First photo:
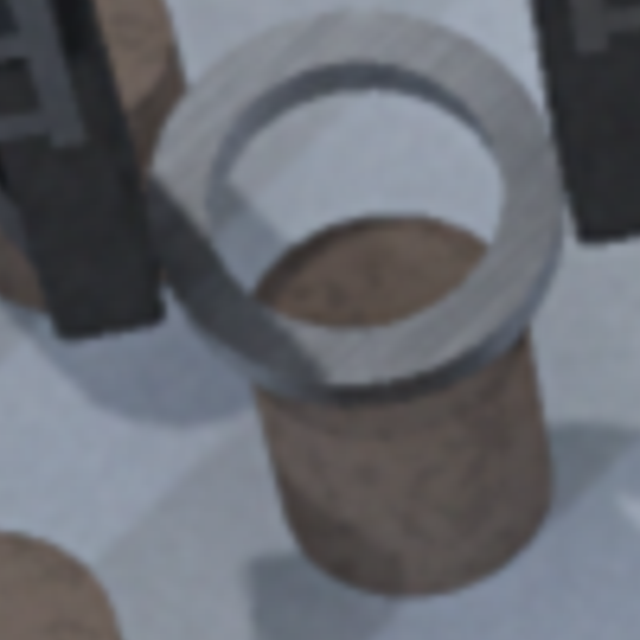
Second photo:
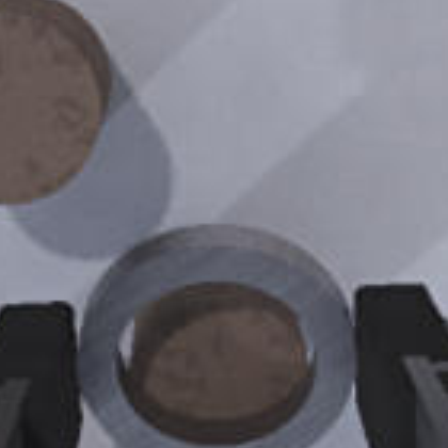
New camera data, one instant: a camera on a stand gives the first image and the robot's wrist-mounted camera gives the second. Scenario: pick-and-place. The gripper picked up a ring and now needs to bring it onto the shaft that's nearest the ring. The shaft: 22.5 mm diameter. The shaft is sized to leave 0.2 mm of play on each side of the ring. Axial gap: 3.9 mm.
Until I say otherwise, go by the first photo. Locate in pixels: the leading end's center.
(363, 222)

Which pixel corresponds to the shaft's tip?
(384, 325)

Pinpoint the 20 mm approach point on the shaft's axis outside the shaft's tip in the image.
(350, 164)

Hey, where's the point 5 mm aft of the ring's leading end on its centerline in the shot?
(354, 195)

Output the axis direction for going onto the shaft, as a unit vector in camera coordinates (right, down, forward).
[-0.03, 0.52, 0.85]

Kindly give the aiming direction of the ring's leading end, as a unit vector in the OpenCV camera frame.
[-0.05, 0.31, 0.95]

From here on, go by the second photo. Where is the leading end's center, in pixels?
(217, 341)

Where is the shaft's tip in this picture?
(219, 387)

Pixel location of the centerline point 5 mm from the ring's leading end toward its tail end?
(217, 365)

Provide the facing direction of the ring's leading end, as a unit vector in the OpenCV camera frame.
[-0.04, -0.48, 0.87]

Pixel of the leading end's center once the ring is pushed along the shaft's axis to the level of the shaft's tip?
(217, 330)

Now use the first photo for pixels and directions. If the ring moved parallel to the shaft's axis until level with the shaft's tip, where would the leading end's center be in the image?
(369, 252)

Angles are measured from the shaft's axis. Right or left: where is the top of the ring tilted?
left

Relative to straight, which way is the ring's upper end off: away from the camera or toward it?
Its upper end is off toward the camera.

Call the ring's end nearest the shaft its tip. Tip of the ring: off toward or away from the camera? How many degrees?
Away, 14°

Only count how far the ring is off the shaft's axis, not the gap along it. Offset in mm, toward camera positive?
-7 mm

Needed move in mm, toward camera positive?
7 mm

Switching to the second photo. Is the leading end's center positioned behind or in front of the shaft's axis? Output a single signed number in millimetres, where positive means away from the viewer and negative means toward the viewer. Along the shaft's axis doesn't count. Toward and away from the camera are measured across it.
-7

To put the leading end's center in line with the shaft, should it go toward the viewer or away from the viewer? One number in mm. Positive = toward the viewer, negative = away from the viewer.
-7
